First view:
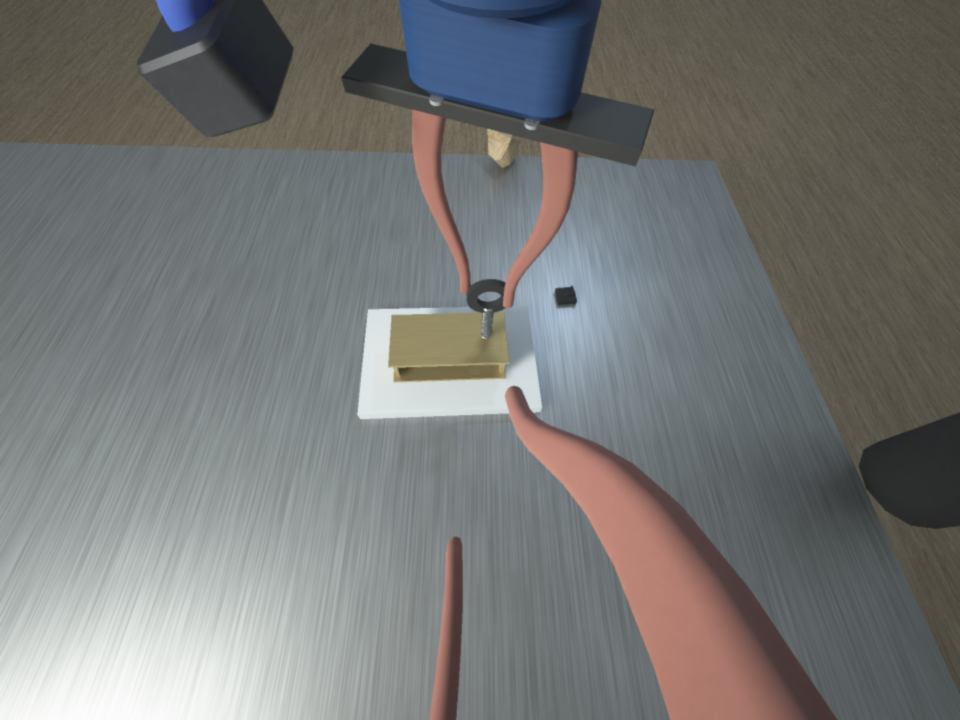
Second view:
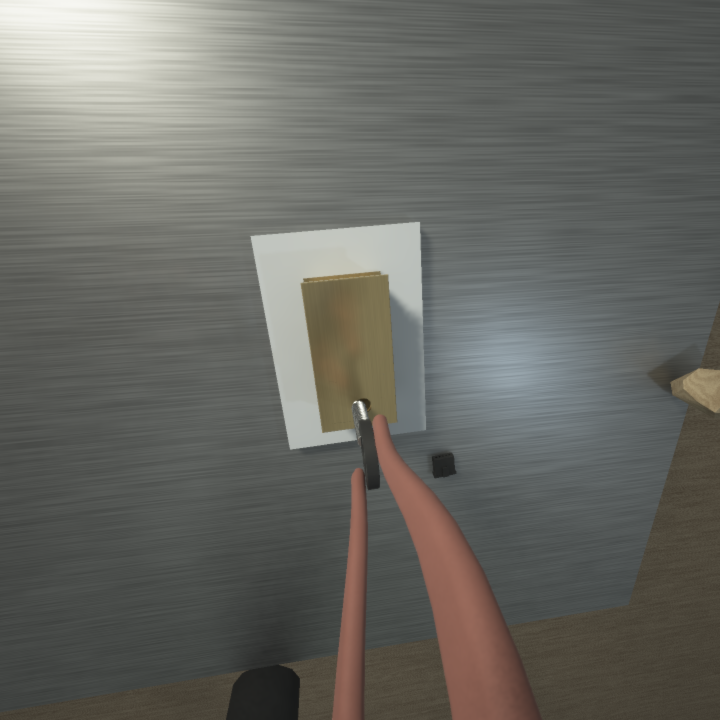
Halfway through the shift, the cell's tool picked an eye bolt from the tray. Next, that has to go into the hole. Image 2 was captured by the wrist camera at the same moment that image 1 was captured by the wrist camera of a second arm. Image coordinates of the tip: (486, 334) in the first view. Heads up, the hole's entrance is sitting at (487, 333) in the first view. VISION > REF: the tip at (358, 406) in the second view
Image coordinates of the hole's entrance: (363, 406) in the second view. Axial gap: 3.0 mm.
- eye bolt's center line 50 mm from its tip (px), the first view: (489, 290)
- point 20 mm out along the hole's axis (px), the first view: (489, 317)
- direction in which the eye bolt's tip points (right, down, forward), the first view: [-0.03, 0.49, 0.87]
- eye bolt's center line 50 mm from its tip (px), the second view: (370, 462)
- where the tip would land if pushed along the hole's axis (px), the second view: (357, 404)
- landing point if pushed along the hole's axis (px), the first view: (485, 336)
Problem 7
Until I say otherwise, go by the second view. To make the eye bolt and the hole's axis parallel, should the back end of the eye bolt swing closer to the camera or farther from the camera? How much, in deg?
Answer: 0°
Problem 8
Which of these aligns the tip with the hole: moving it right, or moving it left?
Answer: right
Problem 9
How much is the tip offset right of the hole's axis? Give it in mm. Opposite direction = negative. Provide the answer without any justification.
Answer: -3
